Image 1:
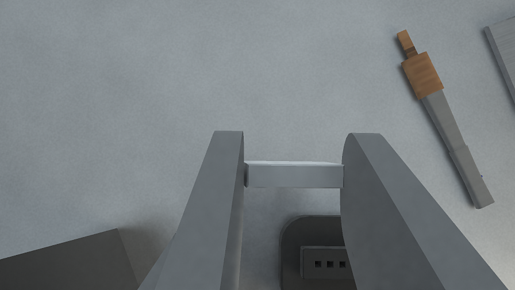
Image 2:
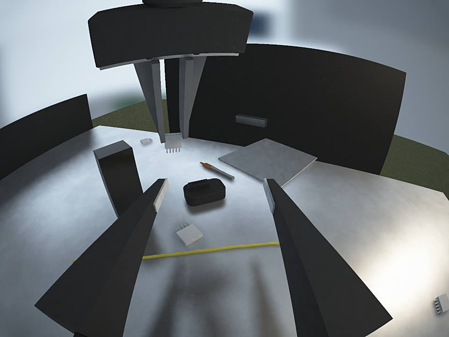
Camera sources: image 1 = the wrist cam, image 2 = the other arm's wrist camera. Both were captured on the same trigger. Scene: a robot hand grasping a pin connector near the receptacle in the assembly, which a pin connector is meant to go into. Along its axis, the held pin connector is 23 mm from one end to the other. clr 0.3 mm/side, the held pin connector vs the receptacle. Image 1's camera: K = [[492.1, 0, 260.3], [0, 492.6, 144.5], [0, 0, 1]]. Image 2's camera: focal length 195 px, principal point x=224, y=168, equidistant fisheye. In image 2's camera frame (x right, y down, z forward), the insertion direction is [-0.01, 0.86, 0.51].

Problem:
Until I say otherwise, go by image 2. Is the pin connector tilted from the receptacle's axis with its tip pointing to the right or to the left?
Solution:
left
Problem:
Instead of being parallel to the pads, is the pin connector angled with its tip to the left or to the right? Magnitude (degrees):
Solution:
left, 7°
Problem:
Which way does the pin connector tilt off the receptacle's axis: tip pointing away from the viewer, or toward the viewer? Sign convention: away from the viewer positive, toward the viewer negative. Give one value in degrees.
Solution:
5
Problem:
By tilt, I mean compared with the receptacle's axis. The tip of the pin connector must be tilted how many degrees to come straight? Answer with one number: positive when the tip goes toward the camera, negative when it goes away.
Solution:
+5°
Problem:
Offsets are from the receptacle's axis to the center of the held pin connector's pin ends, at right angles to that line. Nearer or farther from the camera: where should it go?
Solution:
nearer
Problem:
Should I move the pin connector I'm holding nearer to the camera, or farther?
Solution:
I should move it nearer.
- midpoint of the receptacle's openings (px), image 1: x=342, y=264
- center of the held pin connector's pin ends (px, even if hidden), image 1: x=278, y=169
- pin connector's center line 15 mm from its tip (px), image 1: x=289, y=173
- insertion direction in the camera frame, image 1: [-0.02, 0.10, 1.00]
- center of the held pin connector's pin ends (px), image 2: x=173, y=152
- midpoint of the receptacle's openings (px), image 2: x=198, y=182
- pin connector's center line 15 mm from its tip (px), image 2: x=173, y=140
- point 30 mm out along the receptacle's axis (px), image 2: x=196, y=158
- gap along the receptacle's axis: 29.4 mm
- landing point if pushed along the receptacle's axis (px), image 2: x=176, y=174
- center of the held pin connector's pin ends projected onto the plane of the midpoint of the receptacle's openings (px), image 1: x=272, y=174
